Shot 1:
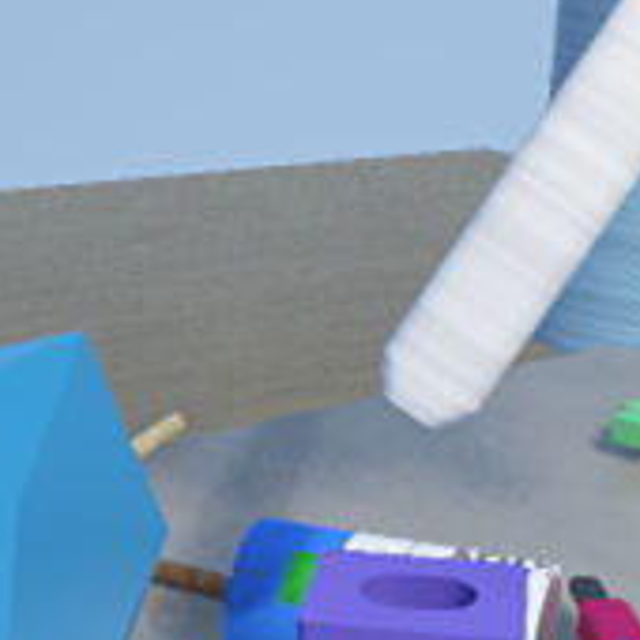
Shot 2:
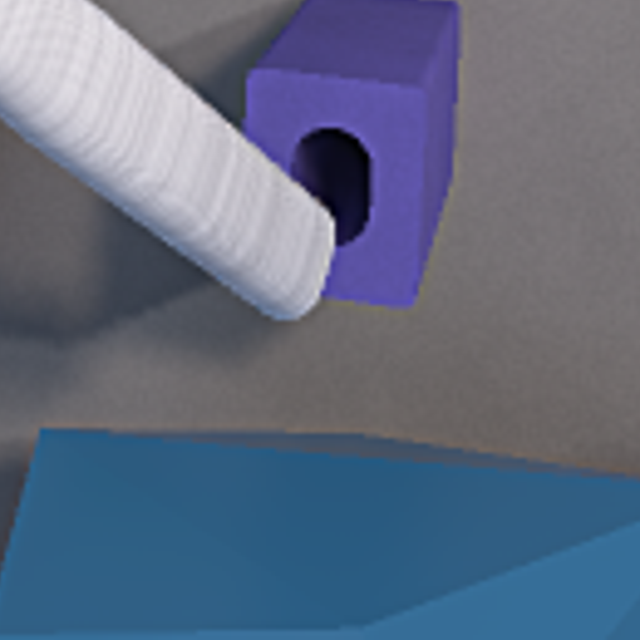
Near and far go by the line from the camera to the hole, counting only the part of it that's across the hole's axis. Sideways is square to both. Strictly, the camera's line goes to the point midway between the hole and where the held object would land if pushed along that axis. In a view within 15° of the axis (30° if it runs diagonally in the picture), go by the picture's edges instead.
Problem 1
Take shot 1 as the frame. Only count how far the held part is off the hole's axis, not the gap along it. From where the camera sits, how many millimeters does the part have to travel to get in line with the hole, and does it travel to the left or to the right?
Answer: 2 mm, to the right
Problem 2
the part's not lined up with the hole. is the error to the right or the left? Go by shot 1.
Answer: to the left
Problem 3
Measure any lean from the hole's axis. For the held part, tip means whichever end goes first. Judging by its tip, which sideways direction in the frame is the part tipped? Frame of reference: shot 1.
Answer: Left
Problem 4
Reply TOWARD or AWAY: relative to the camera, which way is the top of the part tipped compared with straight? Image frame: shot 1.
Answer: AWAY
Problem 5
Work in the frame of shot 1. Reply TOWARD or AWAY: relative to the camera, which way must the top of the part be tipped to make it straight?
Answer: TOWARD
